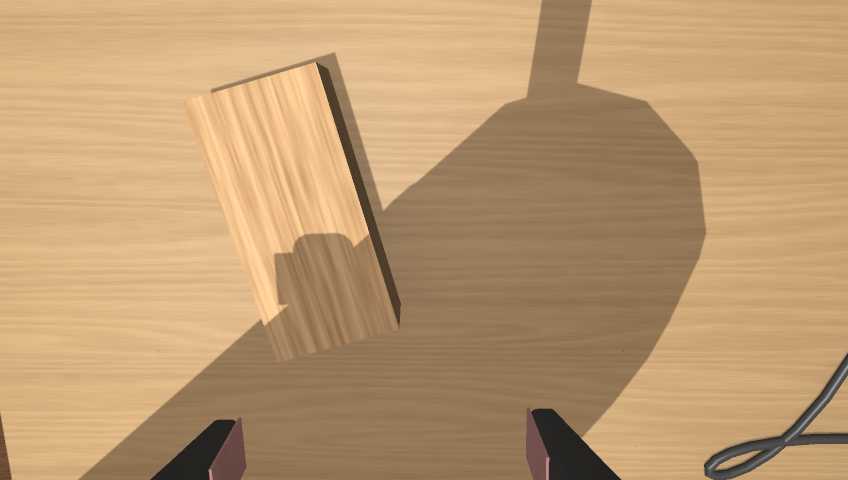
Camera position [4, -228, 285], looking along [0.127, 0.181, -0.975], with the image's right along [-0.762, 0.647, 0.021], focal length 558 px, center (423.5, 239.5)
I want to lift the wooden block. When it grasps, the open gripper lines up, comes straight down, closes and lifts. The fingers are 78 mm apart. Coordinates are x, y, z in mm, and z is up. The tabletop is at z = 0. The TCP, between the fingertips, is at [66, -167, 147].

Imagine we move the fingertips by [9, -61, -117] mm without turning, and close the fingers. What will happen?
It's held firmly, and lifts cleanly.

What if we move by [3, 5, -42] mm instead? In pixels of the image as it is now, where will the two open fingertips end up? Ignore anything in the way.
[282, 388] and [504, 380]

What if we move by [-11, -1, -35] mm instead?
[296, 361] and [528, 353]
